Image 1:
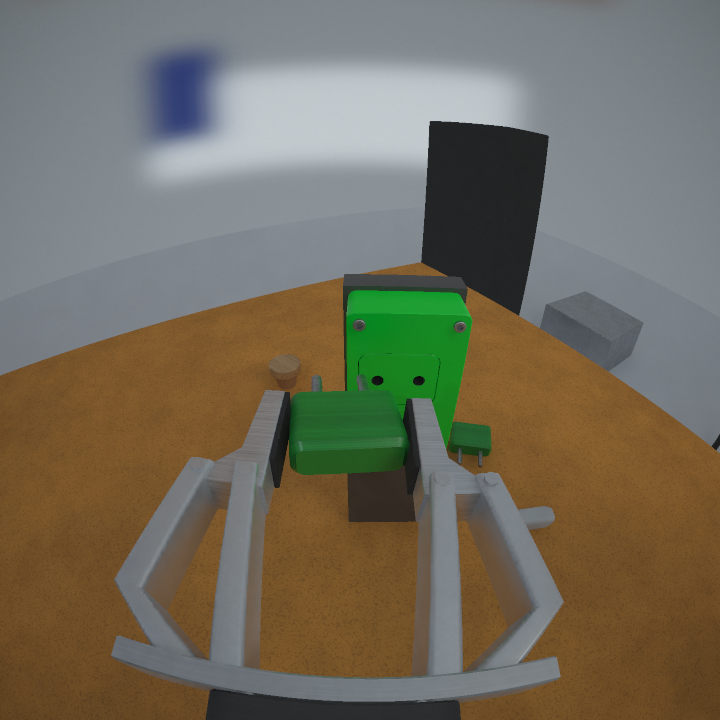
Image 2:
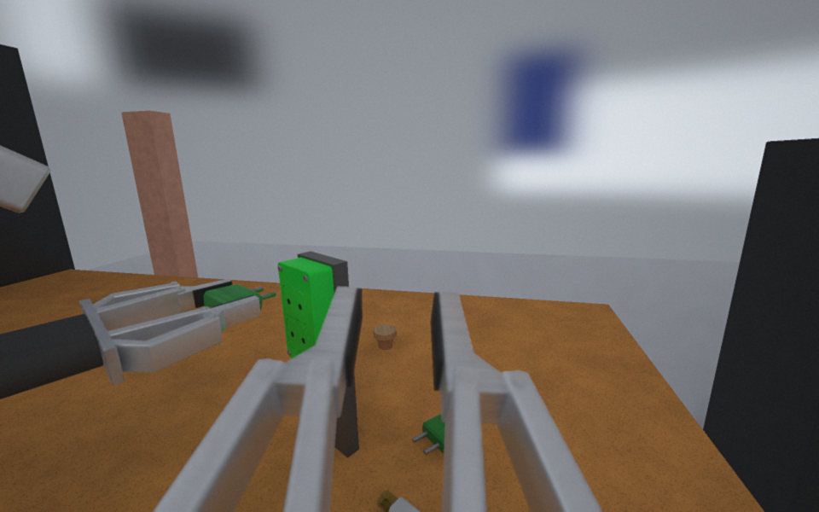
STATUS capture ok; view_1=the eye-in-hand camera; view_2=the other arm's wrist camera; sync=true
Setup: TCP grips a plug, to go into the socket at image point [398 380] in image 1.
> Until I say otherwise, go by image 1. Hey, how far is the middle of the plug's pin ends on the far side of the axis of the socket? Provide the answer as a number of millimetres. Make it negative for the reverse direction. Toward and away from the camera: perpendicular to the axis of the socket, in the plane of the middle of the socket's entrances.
-9.3

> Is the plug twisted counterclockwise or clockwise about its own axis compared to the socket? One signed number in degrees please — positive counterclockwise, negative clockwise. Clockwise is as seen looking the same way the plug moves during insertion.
-3

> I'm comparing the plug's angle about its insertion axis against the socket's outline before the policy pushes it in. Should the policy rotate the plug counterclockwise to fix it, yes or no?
Yes.

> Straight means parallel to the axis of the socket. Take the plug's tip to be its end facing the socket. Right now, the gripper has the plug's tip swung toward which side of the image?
Left

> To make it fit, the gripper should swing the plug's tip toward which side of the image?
Right

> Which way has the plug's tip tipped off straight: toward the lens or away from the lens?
Away from the lens, by 3°.

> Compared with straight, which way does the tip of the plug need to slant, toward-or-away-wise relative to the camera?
Toward the camera

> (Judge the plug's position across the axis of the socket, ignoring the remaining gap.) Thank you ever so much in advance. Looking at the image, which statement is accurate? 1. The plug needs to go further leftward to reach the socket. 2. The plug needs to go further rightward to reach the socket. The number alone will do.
2

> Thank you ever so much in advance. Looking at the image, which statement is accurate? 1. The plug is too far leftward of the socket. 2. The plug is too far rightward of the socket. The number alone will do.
1
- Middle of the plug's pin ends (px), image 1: (338, 378)
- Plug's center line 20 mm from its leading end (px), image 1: (343, 407)
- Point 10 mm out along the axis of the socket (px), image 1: (399, 394)
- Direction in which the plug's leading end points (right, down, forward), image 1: [-0.12, -0.52, 0.85]
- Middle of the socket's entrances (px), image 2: (294, 304)
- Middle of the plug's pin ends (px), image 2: (268, 291)
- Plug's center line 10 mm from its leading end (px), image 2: (258, 294)
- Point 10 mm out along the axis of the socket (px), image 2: (283, 307)
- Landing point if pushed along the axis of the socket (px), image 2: (278, 288)
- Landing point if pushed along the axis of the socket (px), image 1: (340, 365)
